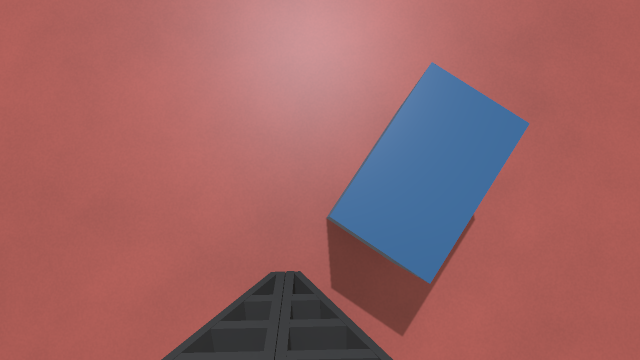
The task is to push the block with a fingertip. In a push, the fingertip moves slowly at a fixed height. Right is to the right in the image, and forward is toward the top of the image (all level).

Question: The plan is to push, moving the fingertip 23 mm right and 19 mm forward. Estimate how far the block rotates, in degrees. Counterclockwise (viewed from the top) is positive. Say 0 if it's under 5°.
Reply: 0
